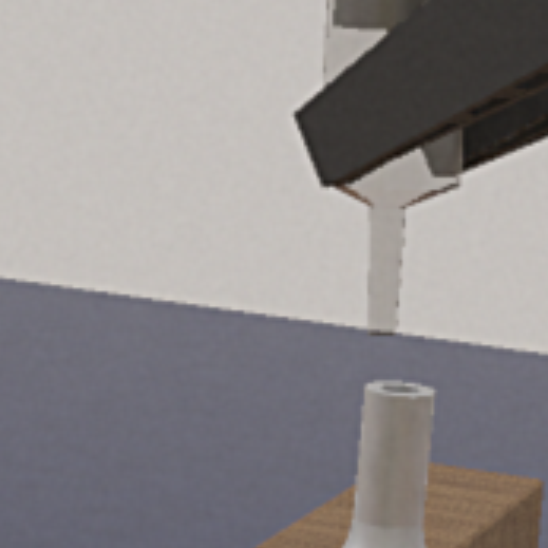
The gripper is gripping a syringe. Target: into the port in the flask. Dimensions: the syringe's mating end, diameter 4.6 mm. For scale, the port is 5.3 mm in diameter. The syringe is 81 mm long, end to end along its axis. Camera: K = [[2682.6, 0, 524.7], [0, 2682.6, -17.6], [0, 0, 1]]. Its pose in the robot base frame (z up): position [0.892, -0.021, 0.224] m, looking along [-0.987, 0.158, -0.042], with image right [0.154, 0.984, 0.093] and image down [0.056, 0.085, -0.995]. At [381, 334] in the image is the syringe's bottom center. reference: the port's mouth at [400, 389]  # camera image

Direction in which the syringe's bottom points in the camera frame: [-0.05, 1.00, 0.01]
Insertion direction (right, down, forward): [-0.09, 0.99, 0.04]
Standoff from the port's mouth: 8.8 mm
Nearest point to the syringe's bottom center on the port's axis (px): [406, 321]
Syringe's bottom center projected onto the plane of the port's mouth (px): [375, 403]
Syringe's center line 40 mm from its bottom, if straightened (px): [410, 17]

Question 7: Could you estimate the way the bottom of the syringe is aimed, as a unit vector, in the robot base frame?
[0.03, 0.04, -1.00]

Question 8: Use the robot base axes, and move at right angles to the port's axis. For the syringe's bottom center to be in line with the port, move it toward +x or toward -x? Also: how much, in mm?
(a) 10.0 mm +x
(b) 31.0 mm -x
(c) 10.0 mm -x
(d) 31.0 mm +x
c

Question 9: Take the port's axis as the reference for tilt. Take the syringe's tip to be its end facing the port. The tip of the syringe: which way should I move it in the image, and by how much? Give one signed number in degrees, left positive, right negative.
2.4°

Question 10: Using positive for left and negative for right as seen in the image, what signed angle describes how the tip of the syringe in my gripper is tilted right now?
-2.4°

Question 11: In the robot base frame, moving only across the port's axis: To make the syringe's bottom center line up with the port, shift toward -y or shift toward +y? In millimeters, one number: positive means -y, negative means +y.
-4.3

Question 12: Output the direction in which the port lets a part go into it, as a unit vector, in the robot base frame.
[0.00, 0.00, -1.00]

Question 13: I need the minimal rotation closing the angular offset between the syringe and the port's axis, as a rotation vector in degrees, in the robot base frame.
[-2, 2, 0]

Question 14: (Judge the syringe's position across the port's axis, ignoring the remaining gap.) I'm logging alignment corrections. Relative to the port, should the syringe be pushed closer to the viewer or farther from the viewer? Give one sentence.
It should be pushed farther from the viewer.

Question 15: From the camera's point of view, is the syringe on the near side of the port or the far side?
The near side.

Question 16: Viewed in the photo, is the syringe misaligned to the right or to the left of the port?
Left

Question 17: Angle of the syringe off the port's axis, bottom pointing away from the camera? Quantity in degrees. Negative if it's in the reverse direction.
-1.7
